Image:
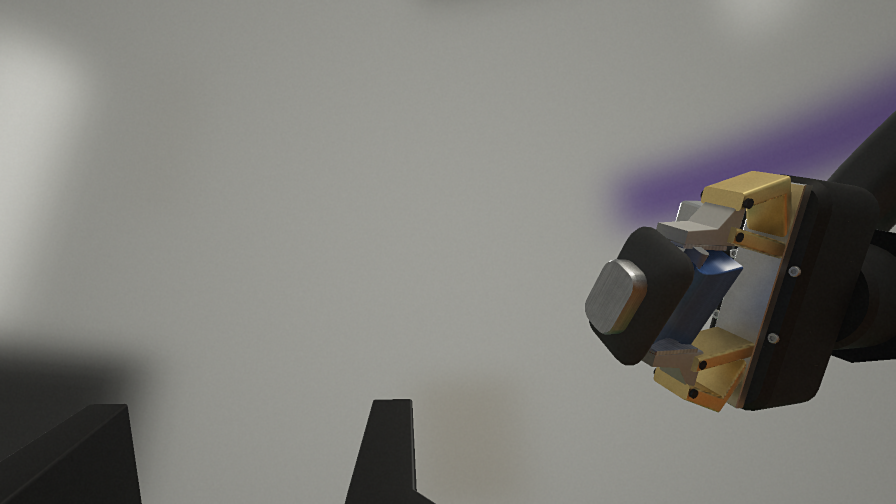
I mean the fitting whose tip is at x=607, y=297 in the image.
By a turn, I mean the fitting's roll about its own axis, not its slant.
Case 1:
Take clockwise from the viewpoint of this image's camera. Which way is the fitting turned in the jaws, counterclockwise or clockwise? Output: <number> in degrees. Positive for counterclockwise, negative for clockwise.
-19

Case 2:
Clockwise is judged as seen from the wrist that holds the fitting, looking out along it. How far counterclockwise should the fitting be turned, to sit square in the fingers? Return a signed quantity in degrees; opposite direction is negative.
-19
